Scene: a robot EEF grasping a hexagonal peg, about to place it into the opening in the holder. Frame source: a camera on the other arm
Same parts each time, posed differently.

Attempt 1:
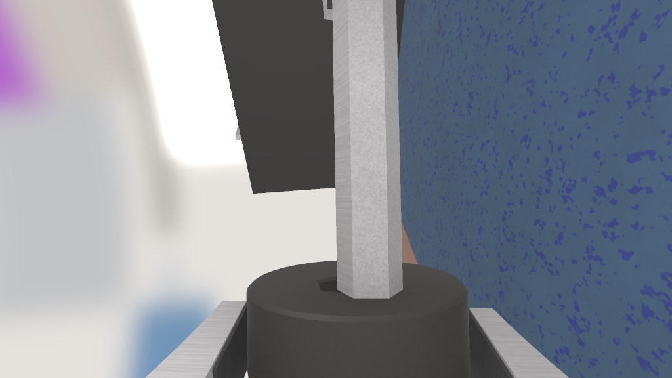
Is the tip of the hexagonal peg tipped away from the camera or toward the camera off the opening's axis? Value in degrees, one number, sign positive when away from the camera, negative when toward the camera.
0

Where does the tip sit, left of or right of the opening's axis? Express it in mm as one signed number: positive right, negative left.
5

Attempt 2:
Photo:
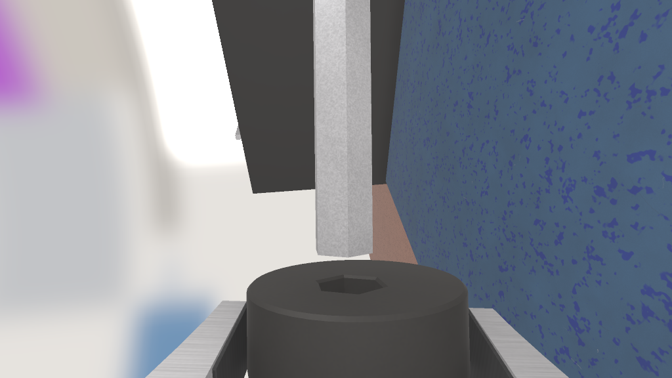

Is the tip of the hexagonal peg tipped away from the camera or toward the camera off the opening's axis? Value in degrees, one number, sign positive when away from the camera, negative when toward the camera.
2

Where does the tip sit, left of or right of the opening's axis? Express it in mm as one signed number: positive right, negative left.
-2

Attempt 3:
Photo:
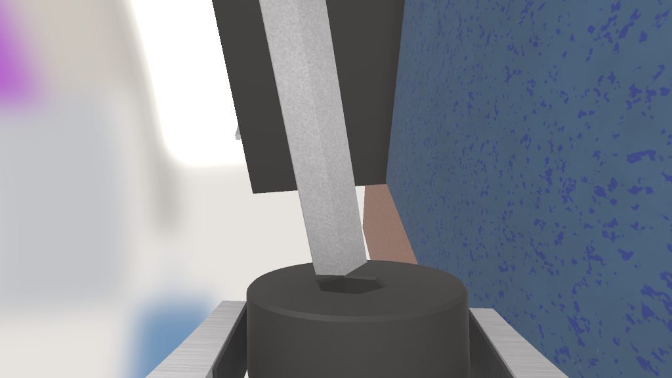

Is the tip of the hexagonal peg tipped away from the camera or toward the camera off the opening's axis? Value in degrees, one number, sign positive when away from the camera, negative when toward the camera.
16

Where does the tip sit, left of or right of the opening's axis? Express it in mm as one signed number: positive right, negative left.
-3
